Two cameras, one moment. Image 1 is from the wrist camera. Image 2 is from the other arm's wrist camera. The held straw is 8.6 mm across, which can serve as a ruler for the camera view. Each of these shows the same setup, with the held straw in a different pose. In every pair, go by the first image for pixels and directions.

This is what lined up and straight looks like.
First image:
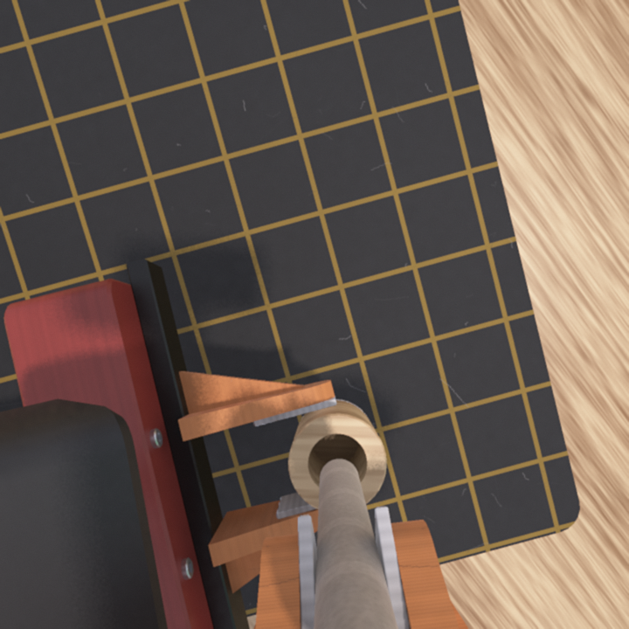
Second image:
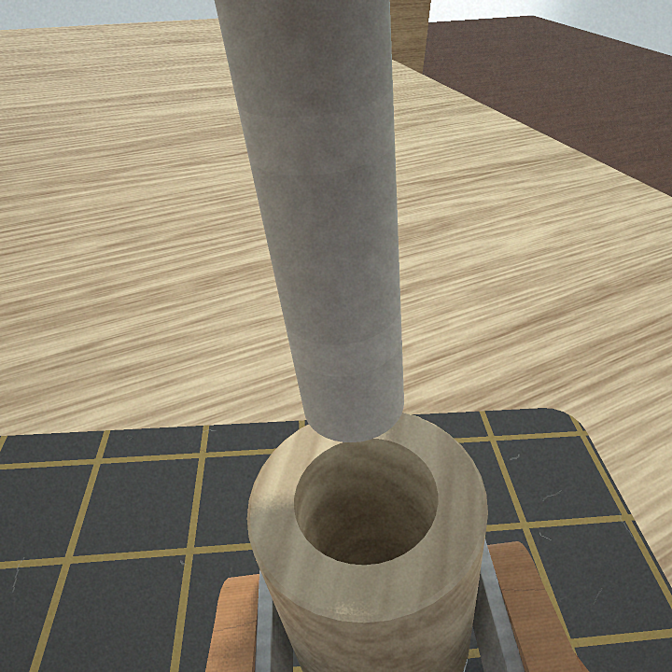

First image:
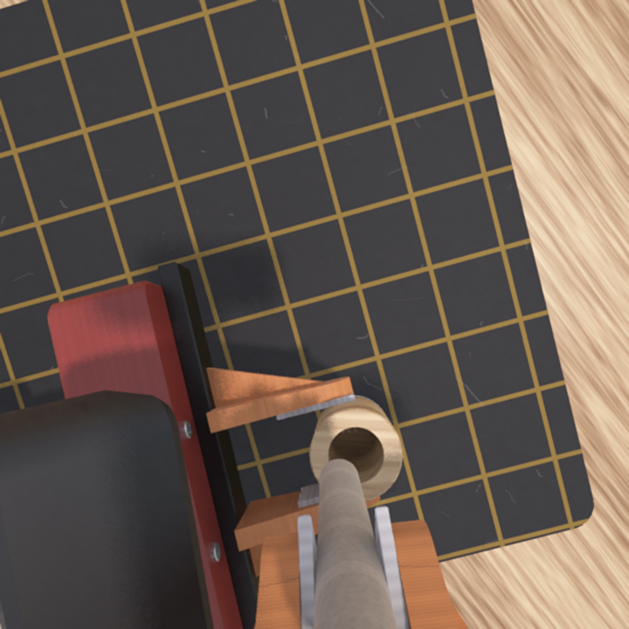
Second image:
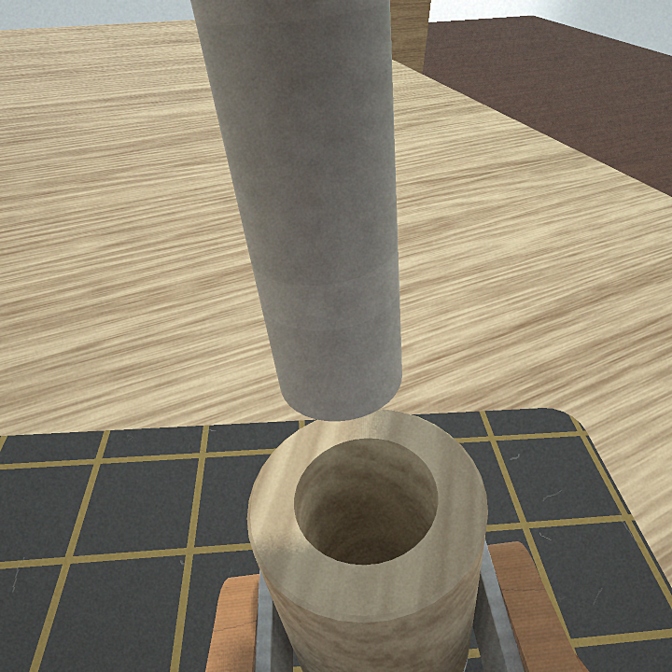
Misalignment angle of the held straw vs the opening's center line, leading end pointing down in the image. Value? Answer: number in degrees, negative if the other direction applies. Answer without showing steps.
0
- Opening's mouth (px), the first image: [356, 455]
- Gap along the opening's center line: 21.4 mm

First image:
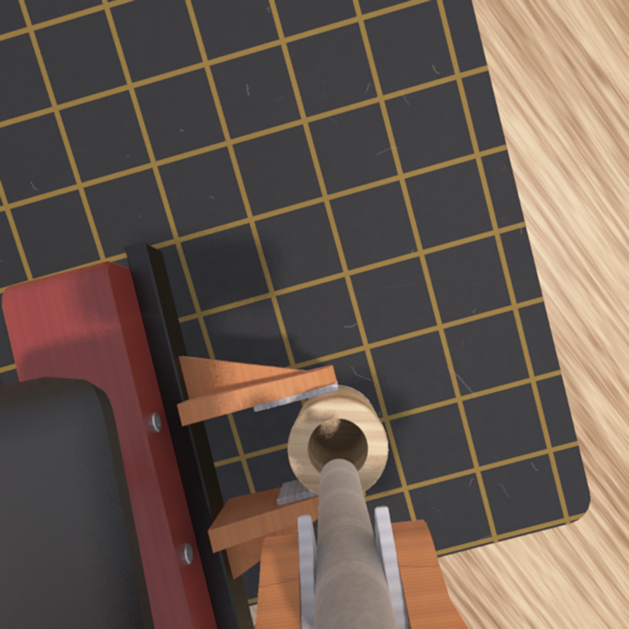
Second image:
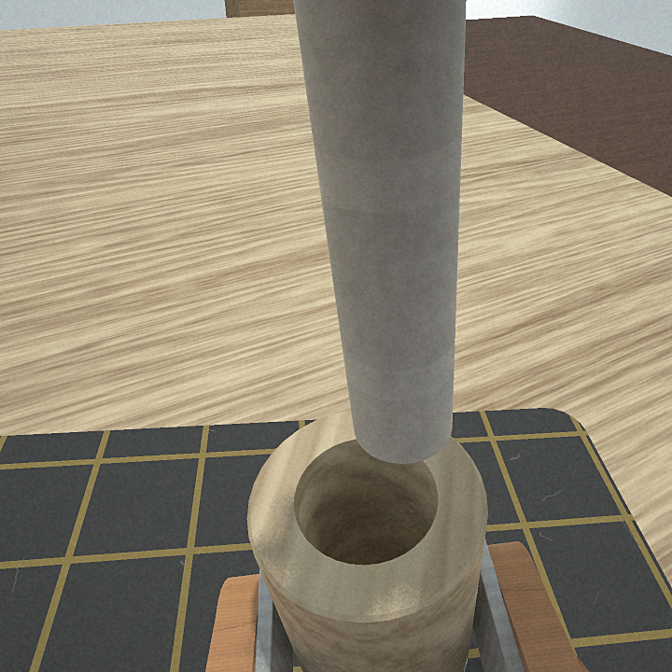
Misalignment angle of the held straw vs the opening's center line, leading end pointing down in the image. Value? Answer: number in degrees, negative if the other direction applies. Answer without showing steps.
+1
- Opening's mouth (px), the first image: [337, 448]
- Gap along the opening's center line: 11.3 mm
